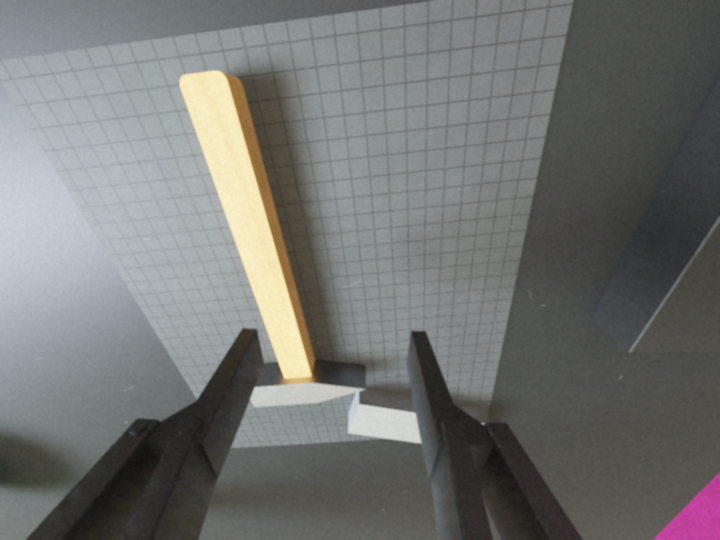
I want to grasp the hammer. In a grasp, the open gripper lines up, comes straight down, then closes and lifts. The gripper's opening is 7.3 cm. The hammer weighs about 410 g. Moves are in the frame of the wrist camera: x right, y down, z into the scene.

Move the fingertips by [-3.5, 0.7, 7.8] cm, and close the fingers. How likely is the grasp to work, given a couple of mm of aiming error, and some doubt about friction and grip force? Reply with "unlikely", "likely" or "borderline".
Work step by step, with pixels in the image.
Open fingertips: [251, 327] and [345, 329]
Their height above the table: 0.6 cm
Way in: clear.
The fingers overlap it by 1.3 cm from their tips.
Width at the pads: 2.2 cm
Once gripped, the pads press on it head-on.
Weight: about 410 g
Center of mass: [295, 369], 3.9 cm horizontally from the middle of where it's gripped
The pads can hold that.
Answer: likely
